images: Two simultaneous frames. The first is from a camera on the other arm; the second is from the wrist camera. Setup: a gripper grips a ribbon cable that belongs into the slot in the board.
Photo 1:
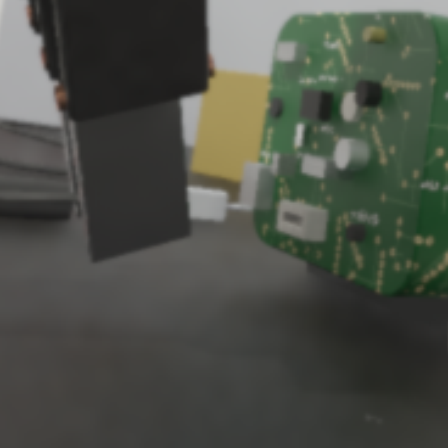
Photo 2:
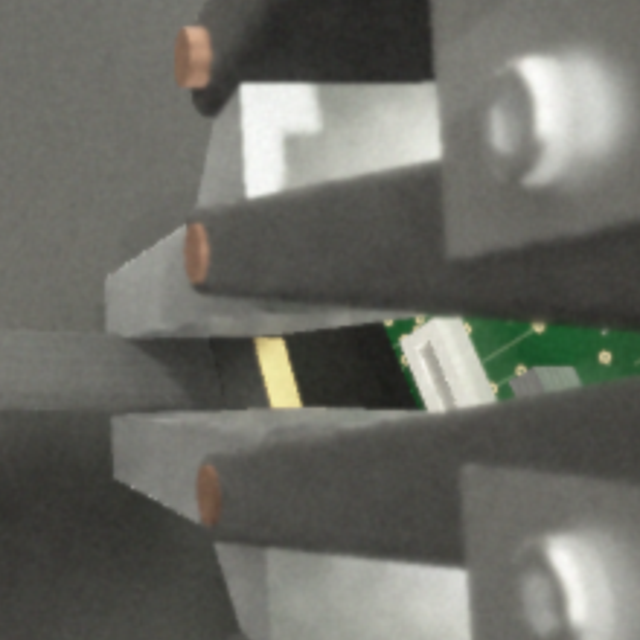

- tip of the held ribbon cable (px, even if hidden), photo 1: (180, 199)
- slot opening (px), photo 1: (291, 219)
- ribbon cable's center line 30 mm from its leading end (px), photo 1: (34, 197)
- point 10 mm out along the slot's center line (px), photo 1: (250, 217)
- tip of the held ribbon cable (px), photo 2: (289, 375)
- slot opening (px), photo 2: (437, 379)
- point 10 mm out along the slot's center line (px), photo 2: (380, 381)
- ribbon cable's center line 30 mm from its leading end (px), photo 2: (54, 370)
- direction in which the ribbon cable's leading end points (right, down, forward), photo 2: [0.90, 0.04, 0.43]
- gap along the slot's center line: 26.8 mm
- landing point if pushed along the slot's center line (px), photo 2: (451, 371)
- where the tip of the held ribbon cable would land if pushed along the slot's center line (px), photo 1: (293, 208)
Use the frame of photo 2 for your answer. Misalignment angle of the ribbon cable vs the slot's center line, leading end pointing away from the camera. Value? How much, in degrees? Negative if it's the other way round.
-5
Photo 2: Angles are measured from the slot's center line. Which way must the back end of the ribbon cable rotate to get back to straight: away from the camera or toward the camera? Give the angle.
Toward the camera, 5°
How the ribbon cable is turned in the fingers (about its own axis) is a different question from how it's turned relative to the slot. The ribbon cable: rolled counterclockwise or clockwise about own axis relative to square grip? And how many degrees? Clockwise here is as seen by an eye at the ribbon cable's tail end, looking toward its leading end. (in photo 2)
counterclockwise, 23 degrees
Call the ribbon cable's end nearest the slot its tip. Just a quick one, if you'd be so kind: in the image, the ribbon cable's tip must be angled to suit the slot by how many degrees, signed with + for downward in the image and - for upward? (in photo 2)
-2°
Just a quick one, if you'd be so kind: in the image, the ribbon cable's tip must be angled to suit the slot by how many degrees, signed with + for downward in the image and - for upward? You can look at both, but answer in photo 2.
-2°
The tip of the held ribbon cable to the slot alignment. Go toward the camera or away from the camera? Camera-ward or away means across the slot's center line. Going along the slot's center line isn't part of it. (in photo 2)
away
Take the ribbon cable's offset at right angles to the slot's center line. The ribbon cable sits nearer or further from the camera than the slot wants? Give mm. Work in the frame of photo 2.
Nearer, 2.3 mm.
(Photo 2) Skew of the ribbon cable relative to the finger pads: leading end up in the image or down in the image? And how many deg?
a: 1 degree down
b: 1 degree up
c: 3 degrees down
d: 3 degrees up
c
